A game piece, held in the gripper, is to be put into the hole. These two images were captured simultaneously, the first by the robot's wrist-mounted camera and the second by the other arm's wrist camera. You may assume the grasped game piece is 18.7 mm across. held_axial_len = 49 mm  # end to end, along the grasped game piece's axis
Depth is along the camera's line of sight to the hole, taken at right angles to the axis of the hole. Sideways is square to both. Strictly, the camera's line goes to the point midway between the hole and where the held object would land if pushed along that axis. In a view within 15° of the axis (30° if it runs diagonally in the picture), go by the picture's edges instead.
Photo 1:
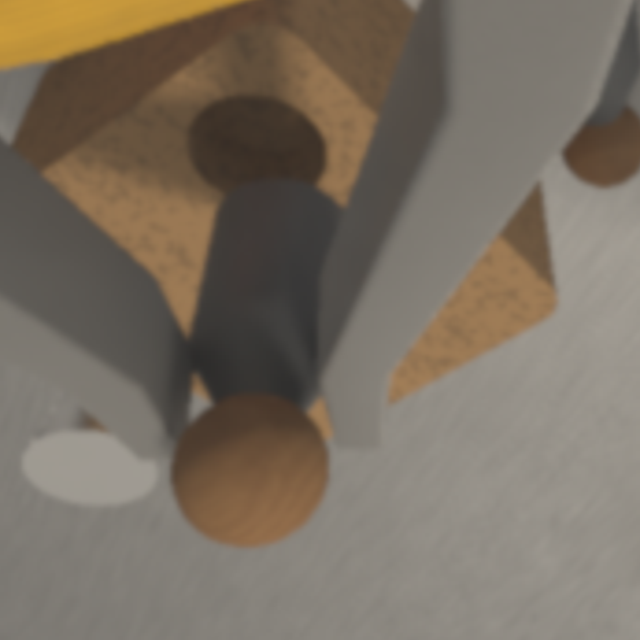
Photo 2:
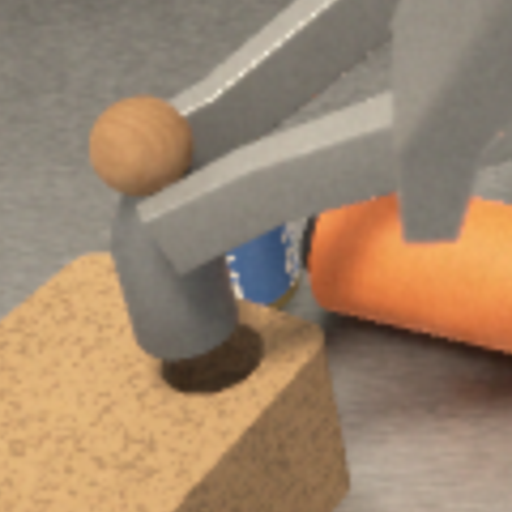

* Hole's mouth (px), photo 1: (258, 151)
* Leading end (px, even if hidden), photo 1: (284, 229)
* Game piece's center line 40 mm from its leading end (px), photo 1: (252, 466)
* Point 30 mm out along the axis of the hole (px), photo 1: (232, 297)
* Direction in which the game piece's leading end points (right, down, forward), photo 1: [-0.11, -0.70, 0.71]
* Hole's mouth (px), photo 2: (213, 357)
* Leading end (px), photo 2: (187, 325)
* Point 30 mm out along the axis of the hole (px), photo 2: (183, 235)
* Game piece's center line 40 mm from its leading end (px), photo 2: (142, 148)
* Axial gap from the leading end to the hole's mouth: 1.35 cm
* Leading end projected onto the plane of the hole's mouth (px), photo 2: (201, 378)
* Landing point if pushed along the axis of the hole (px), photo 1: (292, 169)
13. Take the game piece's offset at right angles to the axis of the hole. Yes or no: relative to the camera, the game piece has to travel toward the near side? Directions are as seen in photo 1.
Yes
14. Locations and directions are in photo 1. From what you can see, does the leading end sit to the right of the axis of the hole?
Yes
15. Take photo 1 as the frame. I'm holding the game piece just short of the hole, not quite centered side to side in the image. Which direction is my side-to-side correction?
Leftward.
